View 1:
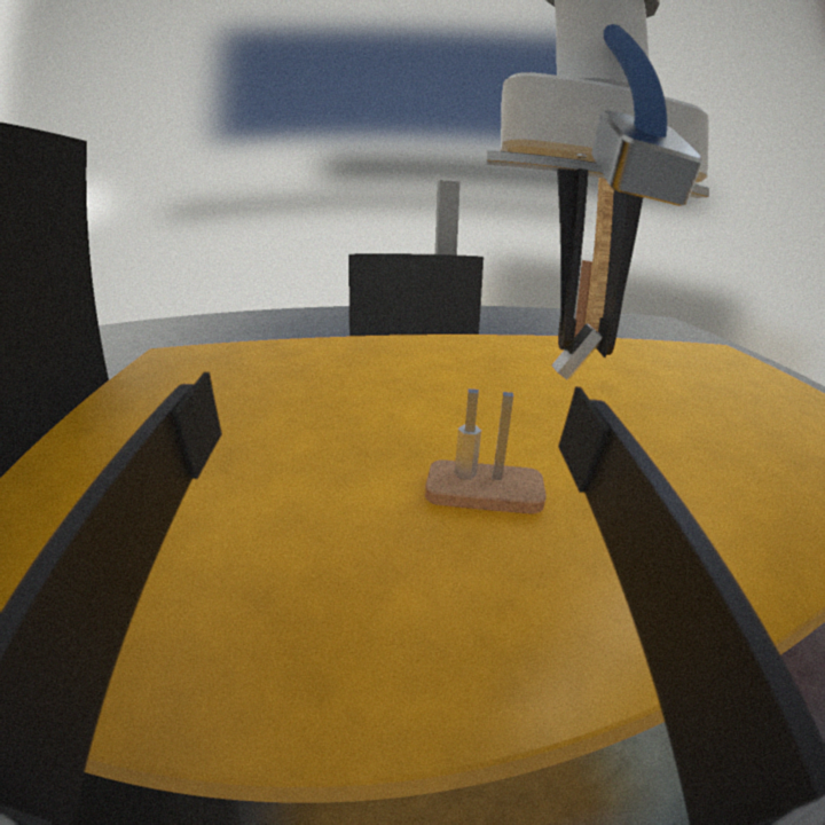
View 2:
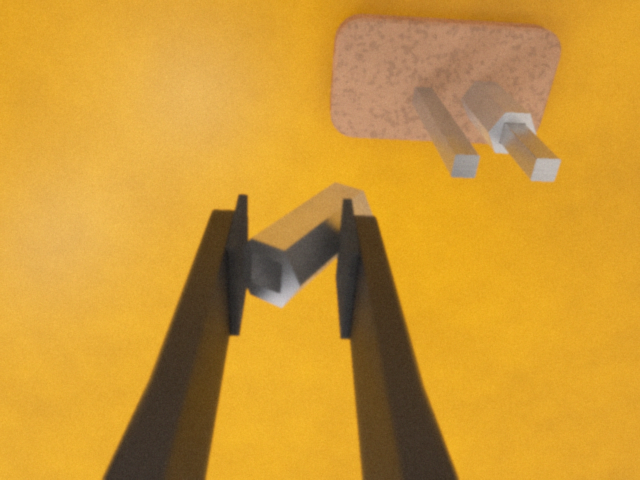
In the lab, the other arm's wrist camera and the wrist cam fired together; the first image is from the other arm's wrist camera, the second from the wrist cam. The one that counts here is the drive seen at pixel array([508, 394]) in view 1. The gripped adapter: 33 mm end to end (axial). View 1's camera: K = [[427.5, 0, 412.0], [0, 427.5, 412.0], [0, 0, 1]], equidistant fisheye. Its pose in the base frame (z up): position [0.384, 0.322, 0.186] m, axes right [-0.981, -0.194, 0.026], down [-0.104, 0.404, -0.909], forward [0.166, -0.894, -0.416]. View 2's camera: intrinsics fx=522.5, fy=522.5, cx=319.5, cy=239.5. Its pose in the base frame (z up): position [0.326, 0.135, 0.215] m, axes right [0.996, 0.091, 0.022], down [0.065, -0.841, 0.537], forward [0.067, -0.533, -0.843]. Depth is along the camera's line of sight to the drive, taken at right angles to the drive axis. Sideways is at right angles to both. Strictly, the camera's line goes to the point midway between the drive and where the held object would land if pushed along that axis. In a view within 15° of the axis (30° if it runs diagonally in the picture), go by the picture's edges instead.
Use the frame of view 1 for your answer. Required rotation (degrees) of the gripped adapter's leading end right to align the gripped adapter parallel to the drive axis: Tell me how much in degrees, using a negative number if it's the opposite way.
31.1
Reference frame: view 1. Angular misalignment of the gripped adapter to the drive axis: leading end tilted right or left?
Left
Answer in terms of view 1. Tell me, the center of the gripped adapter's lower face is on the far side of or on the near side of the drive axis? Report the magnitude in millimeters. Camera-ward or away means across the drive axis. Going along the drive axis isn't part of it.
10.7 mm to the far side
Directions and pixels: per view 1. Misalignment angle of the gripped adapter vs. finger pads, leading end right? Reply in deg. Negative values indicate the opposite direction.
-31.0
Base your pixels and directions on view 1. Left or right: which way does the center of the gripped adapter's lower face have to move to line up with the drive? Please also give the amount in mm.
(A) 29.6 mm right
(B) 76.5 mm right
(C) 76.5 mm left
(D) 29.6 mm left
D
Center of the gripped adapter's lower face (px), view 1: (560,372)
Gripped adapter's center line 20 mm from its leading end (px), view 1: (581,347)
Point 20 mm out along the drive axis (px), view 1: (511,362)
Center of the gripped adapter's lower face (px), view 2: (346,210)
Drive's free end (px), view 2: (465,166)
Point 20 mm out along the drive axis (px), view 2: (488,203)
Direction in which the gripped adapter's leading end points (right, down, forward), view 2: [0.49, -0.40, 0.77]
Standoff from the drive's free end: 14.6 mm
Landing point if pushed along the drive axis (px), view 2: (343,182)
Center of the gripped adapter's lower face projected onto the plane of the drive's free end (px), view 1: (556,395)
